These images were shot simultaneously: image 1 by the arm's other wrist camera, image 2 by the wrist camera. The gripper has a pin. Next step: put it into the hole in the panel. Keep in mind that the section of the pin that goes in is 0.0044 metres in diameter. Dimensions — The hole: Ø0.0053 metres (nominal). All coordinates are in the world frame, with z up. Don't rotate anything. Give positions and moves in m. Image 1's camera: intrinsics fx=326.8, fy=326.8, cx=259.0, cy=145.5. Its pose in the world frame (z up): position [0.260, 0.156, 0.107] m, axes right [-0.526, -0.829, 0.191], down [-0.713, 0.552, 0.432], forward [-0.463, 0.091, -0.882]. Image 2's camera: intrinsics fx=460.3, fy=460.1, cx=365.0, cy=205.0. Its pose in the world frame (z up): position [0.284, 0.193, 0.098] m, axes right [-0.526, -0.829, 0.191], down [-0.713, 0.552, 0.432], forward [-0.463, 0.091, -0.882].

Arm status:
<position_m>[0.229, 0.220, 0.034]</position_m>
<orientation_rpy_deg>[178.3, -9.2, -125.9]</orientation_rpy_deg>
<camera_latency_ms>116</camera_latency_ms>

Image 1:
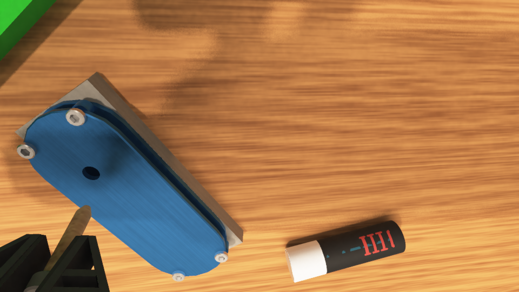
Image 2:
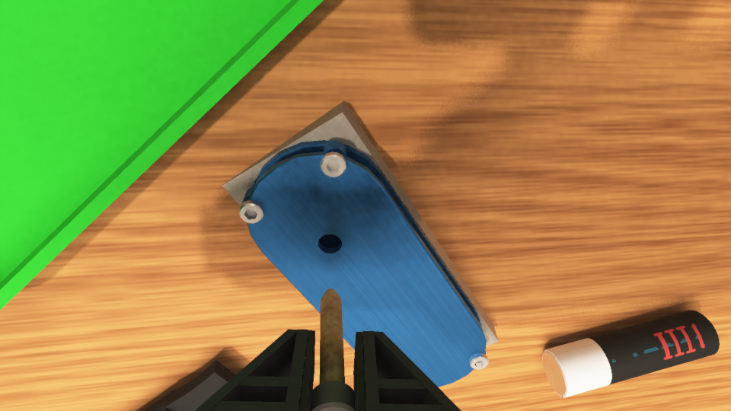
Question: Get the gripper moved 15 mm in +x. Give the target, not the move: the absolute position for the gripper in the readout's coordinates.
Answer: [0.244, 0.220, 0.034]
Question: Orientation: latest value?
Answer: [178.3, -9.2, -125.9]
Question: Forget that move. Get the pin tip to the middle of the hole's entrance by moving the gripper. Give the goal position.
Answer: [0.235, 0.215, 0.027]
